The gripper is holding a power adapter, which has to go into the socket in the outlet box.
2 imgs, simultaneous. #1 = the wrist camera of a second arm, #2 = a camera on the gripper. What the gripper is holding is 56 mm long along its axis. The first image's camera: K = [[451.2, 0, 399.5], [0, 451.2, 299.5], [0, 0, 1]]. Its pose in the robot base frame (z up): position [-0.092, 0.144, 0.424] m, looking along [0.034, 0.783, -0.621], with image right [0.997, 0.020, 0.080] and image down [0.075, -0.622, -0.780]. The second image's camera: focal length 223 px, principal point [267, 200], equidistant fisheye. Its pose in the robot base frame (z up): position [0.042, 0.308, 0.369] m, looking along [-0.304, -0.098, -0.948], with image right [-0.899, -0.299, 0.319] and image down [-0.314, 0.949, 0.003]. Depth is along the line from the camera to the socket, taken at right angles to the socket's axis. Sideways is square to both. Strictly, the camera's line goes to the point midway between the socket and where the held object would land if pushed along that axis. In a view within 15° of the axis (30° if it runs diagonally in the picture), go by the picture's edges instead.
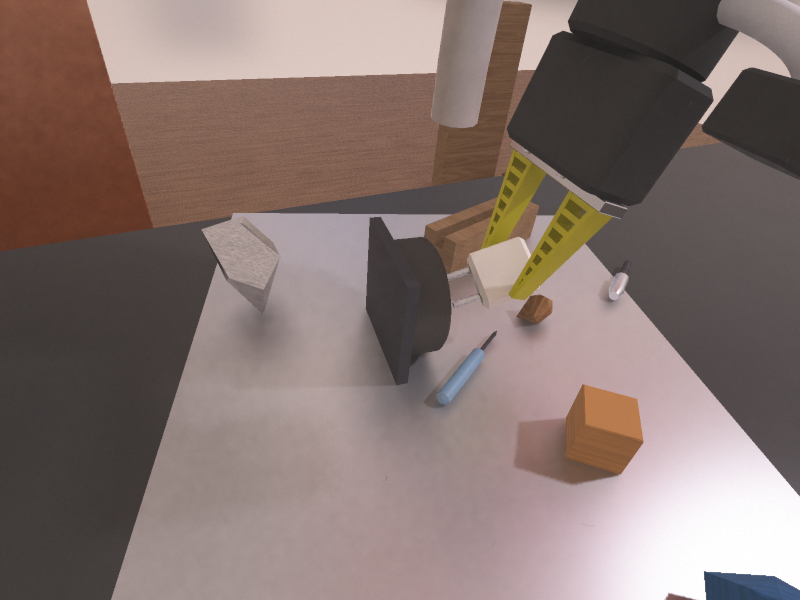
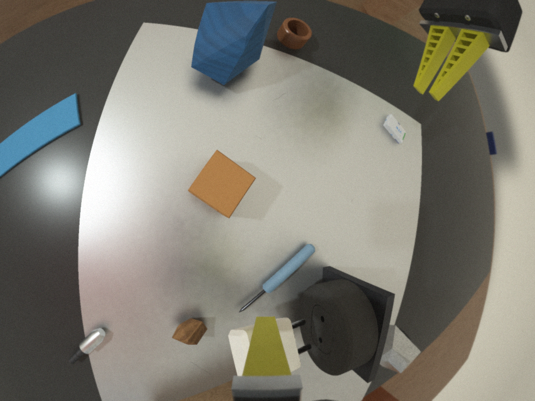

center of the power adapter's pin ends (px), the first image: [448, 292]
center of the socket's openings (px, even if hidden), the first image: [430, 294]
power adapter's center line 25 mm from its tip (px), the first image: [485, 279]
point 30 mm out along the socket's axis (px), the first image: [473, 288]
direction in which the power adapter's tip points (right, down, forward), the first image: [-0.94, 0.33, 0.06]
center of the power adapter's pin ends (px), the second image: [306, 334]
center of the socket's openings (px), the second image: [321, 329]
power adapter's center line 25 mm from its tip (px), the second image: [280, 345]
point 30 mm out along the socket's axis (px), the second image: [282, 340]
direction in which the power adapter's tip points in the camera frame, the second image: [0.75, 0.12, 0.65]
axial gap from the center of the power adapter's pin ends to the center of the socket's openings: 12.0 mm
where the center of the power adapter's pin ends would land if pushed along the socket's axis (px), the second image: [321, 329]
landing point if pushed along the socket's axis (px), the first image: [430, 294]
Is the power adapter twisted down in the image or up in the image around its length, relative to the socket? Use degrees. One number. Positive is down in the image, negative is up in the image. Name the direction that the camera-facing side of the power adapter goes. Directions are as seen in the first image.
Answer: 28
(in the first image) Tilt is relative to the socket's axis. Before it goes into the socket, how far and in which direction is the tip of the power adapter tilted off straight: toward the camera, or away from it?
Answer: 20° away from the camera
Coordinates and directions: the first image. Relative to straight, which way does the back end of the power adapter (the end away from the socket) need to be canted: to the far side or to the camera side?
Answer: Far side
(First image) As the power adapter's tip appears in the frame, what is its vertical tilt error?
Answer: Tip tilted down
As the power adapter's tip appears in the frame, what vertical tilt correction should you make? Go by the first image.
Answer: Tip tilted up
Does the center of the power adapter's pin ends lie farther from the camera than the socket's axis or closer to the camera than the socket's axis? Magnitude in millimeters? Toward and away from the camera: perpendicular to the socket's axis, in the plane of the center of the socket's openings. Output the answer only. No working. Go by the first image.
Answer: 0.1 mm farther
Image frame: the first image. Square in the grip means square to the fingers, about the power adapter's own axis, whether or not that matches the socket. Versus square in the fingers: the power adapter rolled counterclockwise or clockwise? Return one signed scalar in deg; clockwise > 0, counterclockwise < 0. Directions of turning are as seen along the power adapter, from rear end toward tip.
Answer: -26
